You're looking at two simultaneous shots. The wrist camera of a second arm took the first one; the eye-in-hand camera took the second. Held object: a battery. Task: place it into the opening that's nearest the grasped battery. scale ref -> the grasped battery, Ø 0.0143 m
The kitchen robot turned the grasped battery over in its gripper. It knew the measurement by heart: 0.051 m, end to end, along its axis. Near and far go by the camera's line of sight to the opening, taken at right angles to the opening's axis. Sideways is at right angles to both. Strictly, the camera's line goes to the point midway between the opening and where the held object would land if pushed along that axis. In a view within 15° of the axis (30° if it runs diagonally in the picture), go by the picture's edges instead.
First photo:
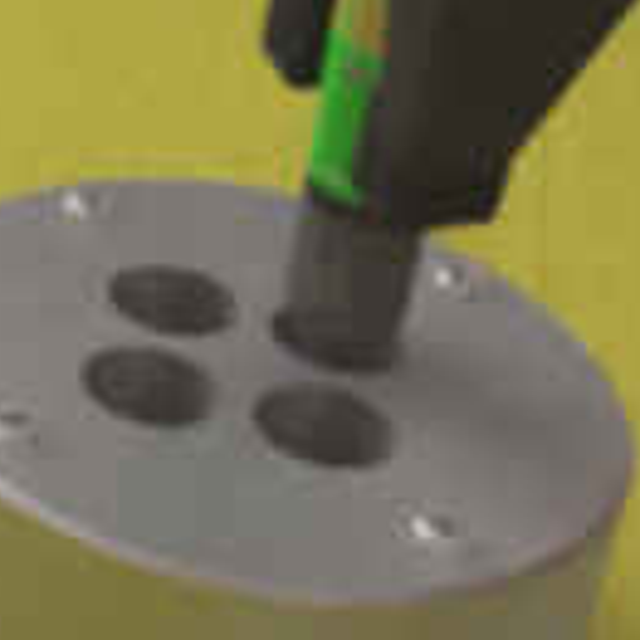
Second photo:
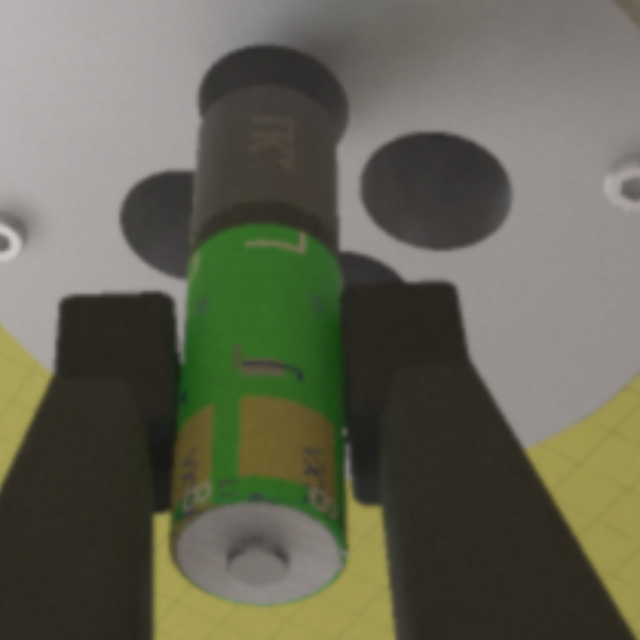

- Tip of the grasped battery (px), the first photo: (343, 304)
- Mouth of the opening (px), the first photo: (338, 335)
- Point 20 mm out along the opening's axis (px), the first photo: (368, 194)
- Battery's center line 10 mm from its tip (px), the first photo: (357, 239)
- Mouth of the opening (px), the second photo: (272, 107)
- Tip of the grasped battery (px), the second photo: (267, 136)
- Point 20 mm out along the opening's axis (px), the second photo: (245, 231)
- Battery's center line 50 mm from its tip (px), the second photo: (257, 555)
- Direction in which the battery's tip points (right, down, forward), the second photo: [0.07, -0.56, 0.82]
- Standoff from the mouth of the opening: 4.7 mm
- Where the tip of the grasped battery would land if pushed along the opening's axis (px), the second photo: (273, 109)
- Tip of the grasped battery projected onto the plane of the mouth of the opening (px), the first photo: (336, 336)

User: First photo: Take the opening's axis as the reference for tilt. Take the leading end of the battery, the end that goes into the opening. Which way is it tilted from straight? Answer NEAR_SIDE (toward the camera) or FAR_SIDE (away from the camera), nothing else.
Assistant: FAR_SIDE

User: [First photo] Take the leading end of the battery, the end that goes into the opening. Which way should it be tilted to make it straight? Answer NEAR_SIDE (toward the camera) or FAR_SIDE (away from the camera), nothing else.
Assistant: NEAR_SIDE

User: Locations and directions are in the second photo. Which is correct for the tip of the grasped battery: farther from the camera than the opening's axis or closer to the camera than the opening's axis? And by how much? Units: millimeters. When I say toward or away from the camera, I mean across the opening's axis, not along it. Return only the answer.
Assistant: Farther, 0.3 mm

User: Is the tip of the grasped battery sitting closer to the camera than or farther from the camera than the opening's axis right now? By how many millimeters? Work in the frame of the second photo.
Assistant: Farther, 0.3 mm

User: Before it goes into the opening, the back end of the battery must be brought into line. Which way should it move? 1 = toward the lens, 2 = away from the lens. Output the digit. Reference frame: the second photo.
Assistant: 1

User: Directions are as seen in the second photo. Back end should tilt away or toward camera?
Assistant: toward
